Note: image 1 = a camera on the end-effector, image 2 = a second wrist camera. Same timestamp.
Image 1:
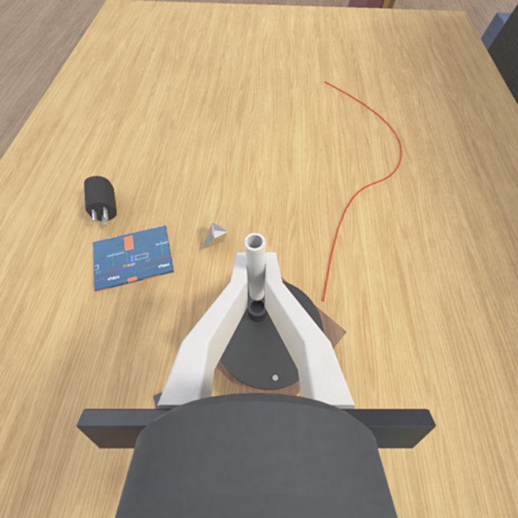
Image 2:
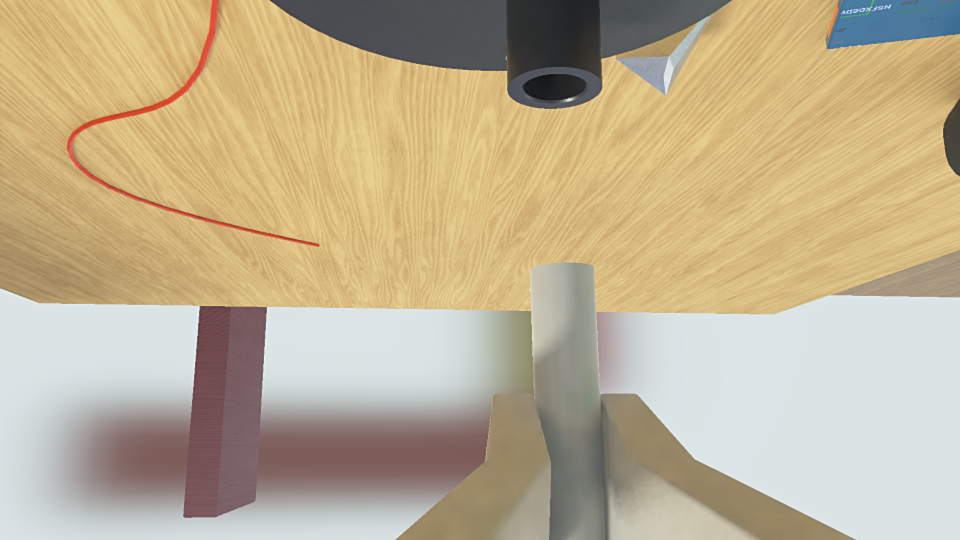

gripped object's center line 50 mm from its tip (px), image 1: [255, 258]
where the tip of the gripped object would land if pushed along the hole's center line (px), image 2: [557, 87]

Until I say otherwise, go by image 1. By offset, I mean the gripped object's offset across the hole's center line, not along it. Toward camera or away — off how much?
0.8 mm toward the camera.

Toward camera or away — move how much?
0.8 mm away from the camera.
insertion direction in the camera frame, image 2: [0.00, -0.98, 0.22]

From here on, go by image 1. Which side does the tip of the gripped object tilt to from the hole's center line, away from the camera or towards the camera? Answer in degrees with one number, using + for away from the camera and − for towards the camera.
-1
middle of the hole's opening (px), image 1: [257, 306]
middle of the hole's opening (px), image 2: [554, 89]
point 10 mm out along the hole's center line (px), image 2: [555, 145]
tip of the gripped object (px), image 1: [257, 293]
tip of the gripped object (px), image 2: [562, 268]
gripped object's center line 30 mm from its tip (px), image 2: [569, 464]

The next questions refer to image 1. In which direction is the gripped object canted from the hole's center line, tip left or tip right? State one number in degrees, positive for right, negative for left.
+1

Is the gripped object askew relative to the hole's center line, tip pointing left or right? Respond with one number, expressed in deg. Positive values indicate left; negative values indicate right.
-1
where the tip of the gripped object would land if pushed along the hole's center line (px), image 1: [256, 307]
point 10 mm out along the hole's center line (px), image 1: [257, 301]
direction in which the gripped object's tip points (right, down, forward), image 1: [0.02, 0.48, 0.88]
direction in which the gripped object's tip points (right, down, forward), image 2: [-0.02, -0.98, 0.19]
